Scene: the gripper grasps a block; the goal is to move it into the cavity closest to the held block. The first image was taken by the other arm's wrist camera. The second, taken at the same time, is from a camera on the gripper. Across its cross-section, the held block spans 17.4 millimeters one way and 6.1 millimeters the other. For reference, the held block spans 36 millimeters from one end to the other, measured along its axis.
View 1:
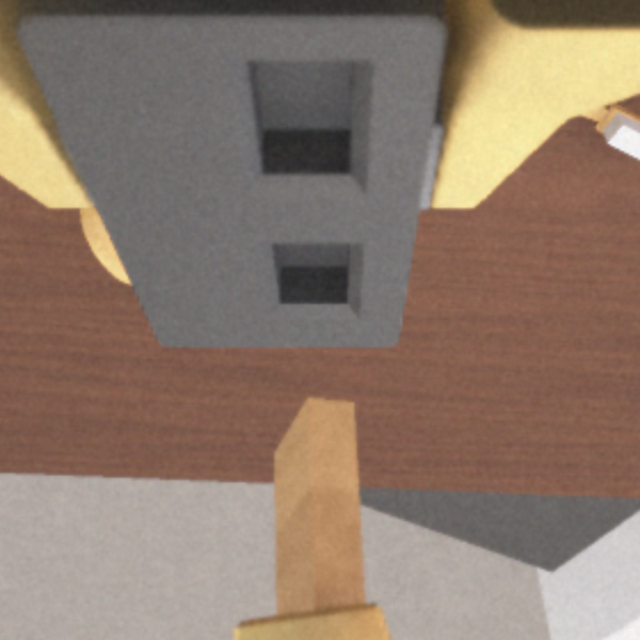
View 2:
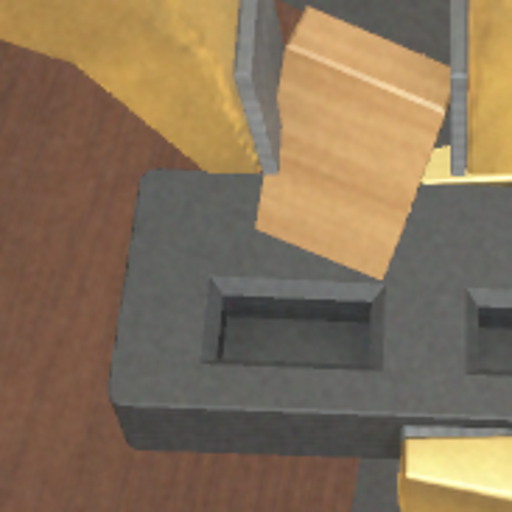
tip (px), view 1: [311, 426]
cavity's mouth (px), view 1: [311, 285]
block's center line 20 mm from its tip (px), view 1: [317, 572]
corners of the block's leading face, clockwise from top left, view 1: [310, 396], [349, 400], [313, 452], [277, 449]
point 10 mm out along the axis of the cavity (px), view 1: [311, 347]
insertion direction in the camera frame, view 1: [0.00, -0.93, 0.37]
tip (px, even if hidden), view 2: [326, 238]
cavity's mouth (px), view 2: [295, 322]
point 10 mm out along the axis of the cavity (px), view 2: [292, 287]
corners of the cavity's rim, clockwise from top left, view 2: [222, 288], [372, 294], [369, 358], [215, 352]
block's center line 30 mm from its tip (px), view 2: [365, 96]
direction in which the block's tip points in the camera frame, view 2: [-0.24, 0.41, 0.88]
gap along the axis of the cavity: 23 mm
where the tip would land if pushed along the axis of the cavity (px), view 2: [328, 326]
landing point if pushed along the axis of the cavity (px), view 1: [313, 270]
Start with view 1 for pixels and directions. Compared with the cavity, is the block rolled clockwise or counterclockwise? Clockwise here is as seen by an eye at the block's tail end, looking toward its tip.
clockwise
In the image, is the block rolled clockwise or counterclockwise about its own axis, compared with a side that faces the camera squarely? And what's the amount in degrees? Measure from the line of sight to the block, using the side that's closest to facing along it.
clockwise, 16.9°
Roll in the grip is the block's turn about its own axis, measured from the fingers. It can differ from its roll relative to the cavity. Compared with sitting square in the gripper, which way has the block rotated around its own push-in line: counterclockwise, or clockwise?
It has rotated clockwise, by 17.6 degrees.
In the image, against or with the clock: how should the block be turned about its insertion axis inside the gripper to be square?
against the clock
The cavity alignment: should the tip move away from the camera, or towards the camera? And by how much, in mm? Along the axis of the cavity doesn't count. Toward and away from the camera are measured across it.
away, 5 mm
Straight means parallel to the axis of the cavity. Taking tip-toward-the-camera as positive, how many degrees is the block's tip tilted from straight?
-8.7 degrees
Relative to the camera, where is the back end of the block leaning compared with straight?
Toward the camera
